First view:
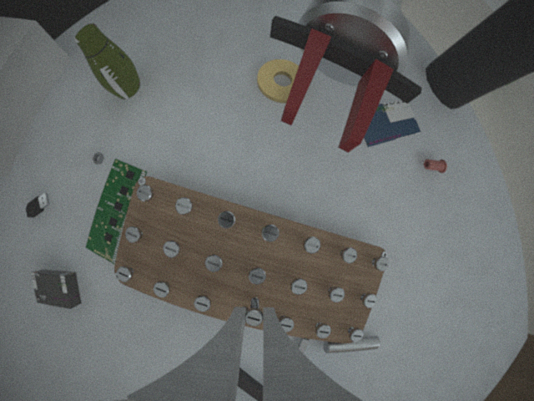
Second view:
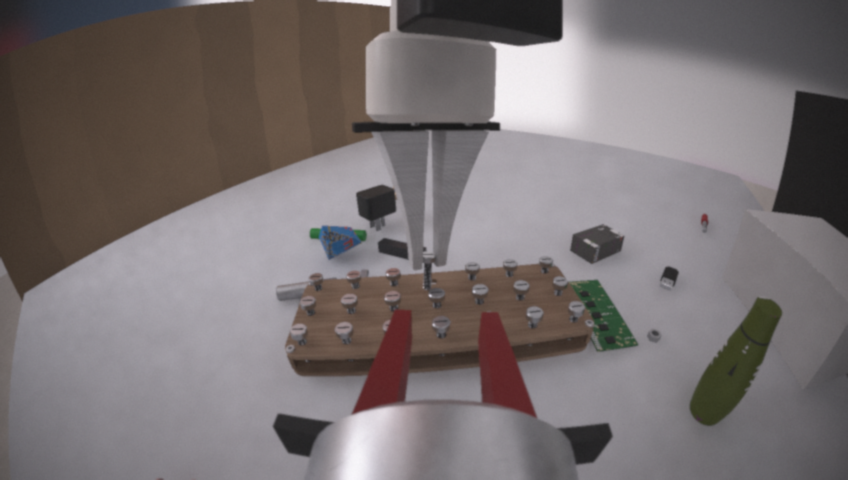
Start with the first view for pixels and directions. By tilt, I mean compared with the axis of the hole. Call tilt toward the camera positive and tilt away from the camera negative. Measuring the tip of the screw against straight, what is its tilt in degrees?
+3°
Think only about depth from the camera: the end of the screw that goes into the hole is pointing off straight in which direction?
Toward the camera
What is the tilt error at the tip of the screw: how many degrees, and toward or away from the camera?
3° toward the camera
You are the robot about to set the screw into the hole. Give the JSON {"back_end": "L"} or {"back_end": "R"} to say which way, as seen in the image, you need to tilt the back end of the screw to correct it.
{"back_end": "R"}
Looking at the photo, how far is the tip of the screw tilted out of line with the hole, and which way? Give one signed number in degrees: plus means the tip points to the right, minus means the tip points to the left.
6°
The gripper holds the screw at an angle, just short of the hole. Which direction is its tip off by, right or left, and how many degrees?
Right, 6 degrees
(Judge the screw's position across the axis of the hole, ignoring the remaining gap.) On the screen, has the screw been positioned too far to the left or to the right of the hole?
It has been positioned too far to the right.
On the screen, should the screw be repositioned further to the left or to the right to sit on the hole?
It should be repositioned further to the left.
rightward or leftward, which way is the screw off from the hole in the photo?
rightward
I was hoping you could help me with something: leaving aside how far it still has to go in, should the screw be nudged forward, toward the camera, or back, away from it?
back
